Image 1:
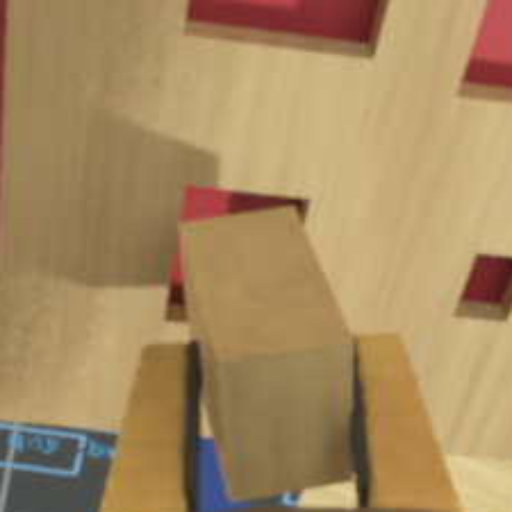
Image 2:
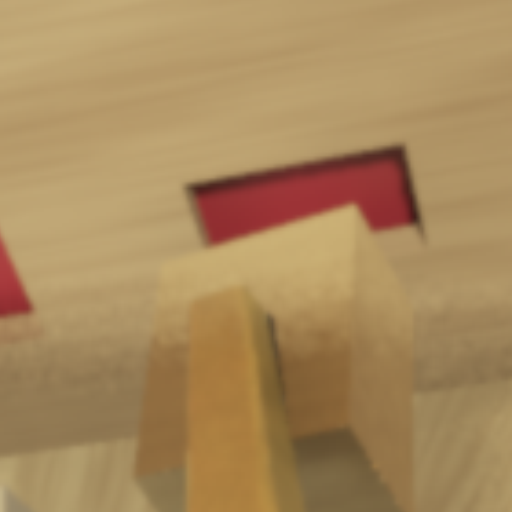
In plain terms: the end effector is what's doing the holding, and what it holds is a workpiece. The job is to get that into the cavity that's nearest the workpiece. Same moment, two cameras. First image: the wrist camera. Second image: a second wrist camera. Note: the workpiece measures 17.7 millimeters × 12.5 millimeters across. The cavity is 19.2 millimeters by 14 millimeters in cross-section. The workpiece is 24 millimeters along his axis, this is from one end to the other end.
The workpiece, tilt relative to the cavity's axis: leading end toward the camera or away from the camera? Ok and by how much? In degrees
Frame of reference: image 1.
Away, 3.2 degrees

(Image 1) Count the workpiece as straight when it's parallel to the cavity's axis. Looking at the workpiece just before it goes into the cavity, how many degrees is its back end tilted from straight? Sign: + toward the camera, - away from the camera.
+3.2°

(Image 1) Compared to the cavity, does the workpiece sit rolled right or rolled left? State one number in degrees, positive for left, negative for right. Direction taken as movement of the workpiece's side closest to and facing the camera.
12.9

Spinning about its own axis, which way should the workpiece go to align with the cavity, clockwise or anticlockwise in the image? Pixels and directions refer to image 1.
It should go clockwise.

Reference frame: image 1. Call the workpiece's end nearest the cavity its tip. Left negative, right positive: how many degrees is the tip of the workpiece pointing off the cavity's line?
-7.1°

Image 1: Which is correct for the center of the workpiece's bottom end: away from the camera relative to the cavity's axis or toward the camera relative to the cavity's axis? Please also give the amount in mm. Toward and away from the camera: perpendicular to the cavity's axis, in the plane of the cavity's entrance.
Toward, 2.2 mm

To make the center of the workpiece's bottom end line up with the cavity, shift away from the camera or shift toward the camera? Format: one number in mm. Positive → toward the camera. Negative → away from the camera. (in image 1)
-2.2

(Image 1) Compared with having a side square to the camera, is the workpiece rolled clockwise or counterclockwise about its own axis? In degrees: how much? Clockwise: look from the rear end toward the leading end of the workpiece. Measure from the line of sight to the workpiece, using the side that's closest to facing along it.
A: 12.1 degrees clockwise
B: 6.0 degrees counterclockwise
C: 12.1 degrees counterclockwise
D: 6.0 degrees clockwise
A

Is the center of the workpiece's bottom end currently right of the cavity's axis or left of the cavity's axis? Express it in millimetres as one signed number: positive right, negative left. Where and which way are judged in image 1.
0.5
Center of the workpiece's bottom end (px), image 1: (240, 284)
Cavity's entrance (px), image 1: (234, 262)
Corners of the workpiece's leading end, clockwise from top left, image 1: (177, 223), (294, 205), (298, 340), (191, 357)
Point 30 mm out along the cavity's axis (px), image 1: (253, 445)
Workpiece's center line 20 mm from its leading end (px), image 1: (278, 396)
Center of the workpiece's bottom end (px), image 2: (286, 284)
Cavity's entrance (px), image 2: (307, 218)
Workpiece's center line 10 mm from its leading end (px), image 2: (281, 368)
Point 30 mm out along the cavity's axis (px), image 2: (333, 500)
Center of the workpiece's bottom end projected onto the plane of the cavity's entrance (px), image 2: (281, 223)
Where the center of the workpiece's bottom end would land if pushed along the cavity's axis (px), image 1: (236, 246)
